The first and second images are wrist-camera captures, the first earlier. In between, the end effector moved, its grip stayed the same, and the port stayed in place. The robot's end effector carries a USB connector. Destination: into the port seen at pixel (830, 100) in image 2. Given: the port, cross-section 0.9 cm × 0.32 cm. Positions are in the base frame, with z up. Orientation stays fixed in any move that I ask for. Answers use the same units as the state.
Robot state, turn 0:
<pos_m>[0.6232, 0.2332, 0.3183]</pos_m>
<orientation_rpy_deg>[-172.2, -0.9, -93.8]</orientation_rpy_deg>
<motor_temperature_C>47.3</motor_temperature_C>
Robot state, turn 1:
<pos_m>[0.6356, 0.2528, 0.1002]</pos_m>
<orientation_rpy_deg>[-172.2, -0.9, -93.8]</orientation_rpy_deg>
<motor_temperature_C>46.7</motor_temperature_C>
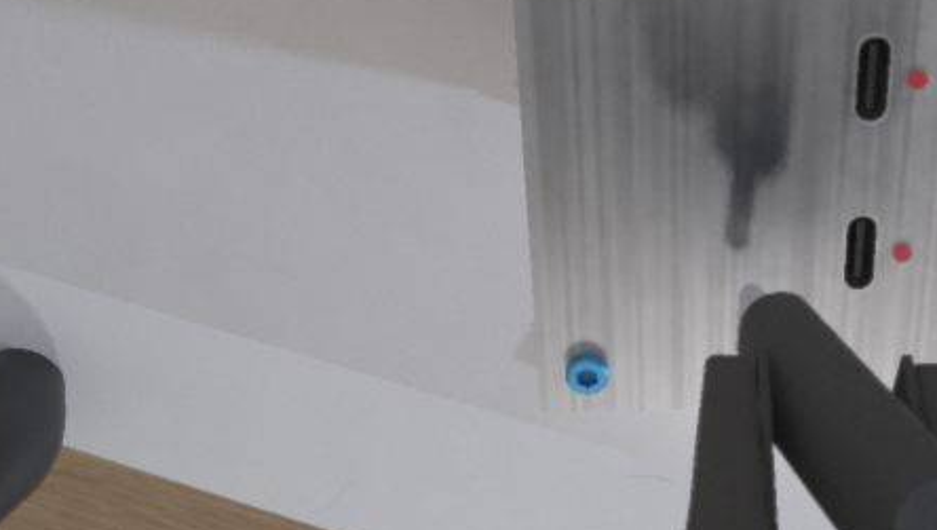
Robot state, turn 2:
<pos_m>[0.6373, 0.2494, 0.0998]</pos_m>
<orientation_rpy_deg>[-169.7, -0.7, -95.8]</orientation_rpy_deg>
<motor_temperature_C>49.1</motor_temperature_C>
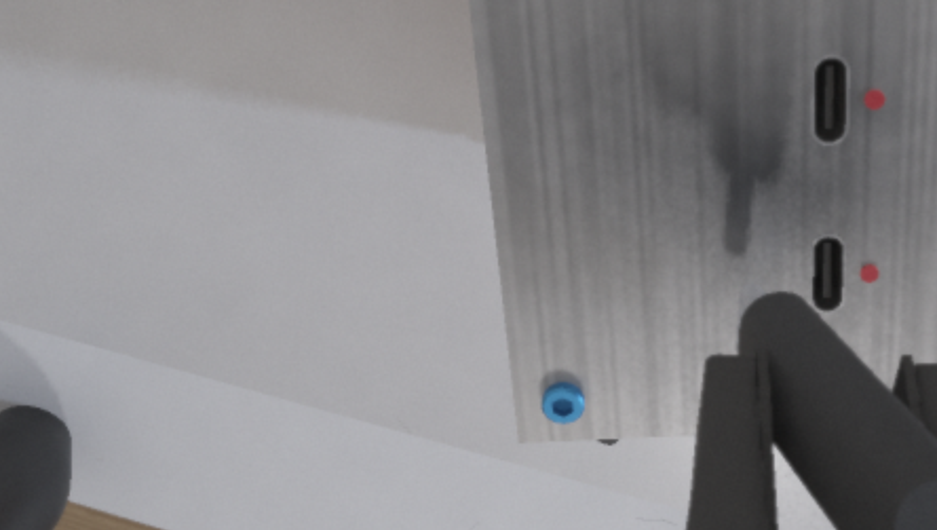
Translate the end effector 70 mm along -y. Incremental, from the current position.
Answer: [0.0000, -0.0700, 0.0000]

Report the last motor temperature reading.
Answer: 49.1 C
